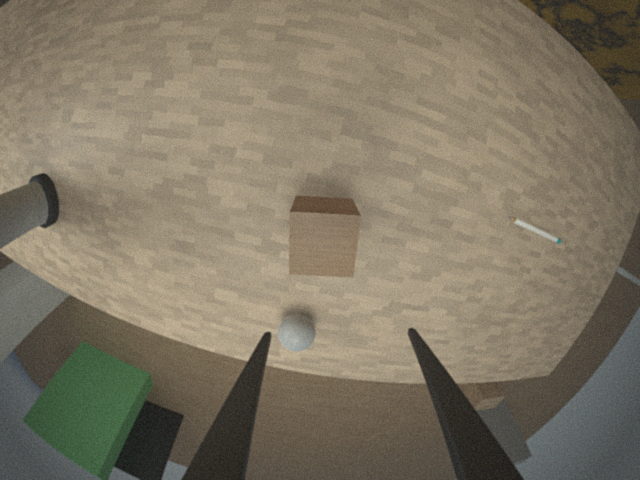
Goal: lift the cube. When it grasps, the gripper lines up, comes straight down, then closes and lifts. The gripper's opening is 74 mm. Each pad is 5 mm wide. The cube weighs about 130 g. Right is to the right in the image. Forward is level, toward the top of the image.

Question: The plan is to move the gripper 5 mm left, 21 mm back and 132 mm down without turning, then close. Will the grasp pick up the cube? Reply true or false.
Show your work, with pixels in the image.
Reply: Open fingertips: [289, 258] and [362, 257]
Their height above the table: 33 mm
Way in: clear.
The fingers overlap it by 26 mm from their tips.
Width at the pads: 58 mm
Once gripped, the pads press on it head-on.
Weight: about 130 g
Center of mass: [322, 233], 25 mm horizontally from the middle of where it's gripped
The pads can hold that.
Answer: true

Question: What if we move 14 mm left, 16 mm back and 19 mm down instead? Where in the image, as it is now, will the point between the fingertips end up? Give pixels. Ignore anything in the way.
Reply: [315, 332]

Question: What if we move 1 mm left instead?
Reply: [338, 334]

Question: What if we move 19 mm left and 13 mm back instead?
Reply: [305, 350]

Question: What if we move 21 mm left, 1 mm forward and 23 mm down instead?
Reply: [303, 308]
